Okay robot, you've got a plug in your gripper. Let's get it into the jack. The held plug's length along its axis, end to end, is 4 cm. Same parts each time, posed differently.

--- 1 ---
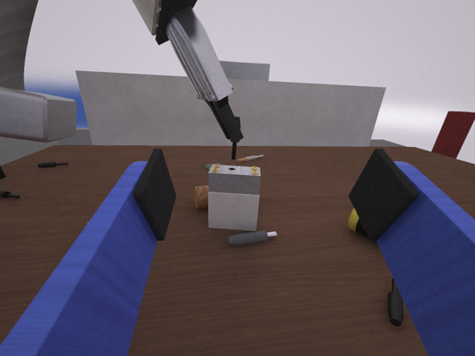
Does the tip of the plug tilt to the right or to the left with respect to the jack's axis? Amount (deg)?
2 degrees left
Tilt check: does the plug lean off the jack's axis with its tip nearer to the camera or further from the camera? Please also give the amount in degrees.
2 degrees further
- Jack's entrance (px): (231, 168)
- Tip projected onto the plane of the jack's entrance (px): (233, 169)
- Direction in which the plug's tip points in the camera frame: [-0.08, 0.90, 0.42]

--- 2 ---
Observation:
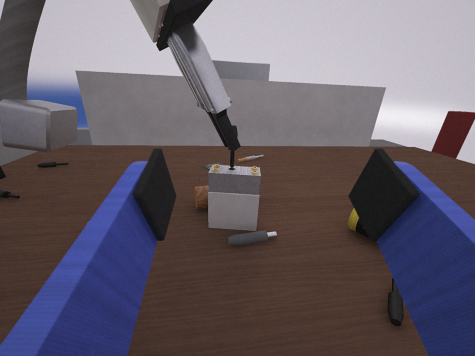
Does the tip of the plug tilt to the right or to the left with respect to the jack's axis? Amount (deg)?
0 degrees
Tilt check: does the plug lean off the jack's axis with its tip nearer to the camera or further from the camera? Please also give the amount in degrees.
0 degrees
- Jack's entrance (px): (231, 168)
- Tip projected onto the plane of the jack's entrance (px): (231, 168)
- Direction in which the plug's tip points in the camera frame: [-0.04, 0.92, 0.39]

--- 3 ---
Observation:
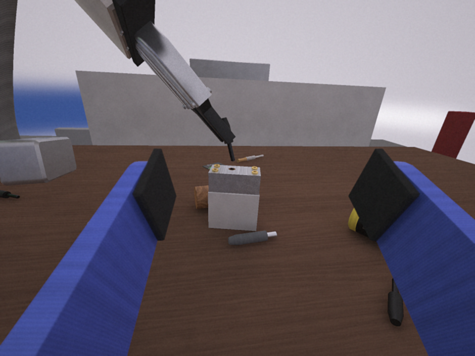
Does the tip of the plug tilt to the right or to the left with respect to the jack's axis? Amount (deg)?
14 degrees right
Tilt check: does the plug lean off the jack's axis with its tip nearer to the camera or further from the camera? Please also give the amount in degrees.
2 degrees nearer
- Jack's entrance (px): (231, 168)
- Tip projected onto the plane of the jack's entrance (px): (232, 170)
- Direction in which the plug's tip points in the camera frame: [0.21, 0.91, 0.35]

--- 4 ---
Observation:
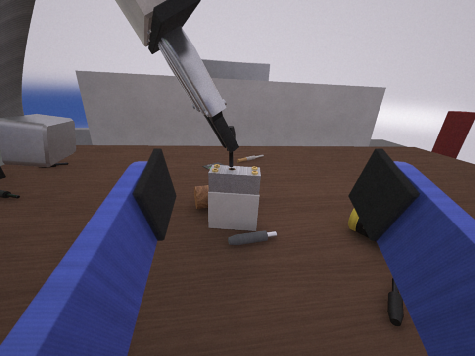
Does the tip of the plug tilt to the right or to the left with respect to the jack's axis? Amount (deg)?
2 degrees right
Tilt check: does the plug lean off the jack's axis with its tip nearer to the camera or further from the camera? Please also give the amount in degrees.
7 degrees further
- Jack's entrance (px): (231, 168)
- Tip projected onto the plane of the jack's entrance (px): (231, 168)
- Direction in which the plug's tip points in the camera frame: [-0.01, 0.87, 0.50]

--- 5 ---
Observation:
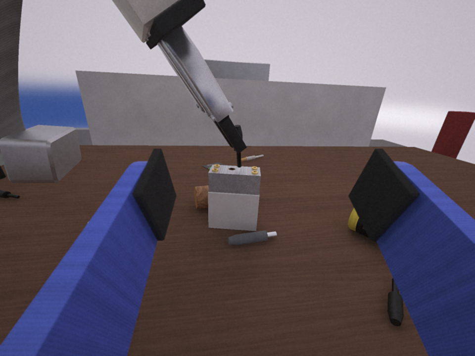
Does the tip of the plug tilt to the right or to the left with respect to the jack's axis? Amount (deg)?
5 degrees right
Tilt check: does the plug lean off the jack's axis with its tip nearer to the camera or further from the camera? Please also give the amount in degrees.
7 degrees further
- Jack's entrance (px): (231, 168)
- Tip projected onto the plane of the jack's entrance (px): (239, 170)
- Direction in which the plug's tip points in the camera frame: [0.05, 0.86, 0.50]

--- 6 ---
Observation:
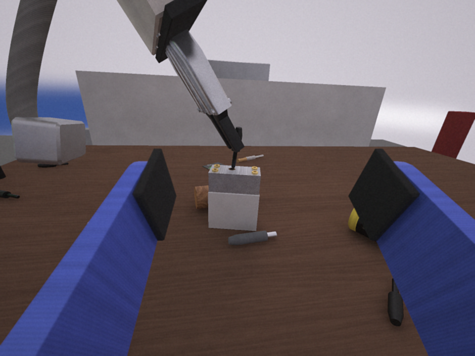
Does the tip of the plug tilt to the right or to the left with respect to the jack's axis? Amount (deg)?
6 degrees left
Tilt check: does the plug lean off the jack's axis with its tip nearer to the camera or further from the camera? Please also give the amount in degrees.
3 degrees further
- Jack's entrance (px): (231, 168)
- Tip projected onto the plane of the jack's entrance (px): (233, 167)
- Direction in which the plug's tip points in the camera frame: [-0.14, 0.89, 0.43]

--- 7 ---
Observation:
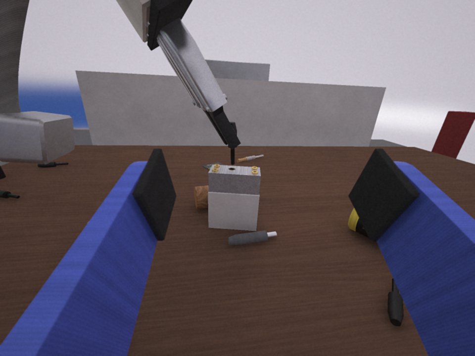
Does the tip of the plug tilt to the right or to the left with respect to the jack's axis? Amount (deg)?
3 degrees right
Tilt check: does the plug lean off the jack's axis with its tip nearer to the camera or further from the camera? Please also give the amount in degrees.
4 degrees further
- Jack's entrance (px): (231, 168)
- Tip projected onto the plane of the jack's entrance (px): (232, 169)
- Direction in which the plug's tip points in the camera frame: [0.01, 0.89, 0.46]

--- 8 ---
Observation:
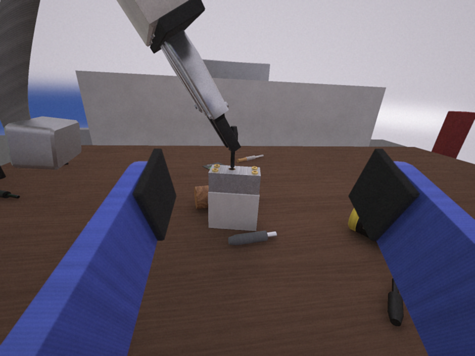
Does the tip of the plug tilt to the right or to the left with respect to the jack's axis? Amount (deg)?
0 degrees
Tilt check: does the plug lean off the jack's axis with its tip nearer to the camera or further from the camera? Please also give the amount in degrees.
0 degrees
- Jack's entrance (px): (231, 168)
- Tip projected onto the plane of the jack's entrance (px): (232, 168)
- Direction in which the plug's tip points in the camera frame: [-0.04, 0.92, 0.39]
